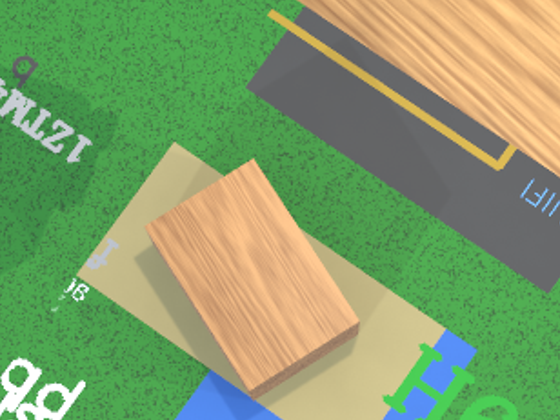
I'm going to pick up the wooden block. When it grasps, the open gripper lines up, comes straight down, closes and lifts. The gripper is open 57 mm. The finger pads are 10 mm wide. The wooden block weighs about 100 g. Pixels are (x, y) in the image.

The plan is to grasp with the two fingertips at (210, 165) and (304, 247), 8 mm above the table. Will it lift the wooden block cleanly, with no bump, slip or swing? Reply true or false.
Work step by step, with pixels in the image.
Way in: a finger hits the wooden block at (304, 235).
Answer: false
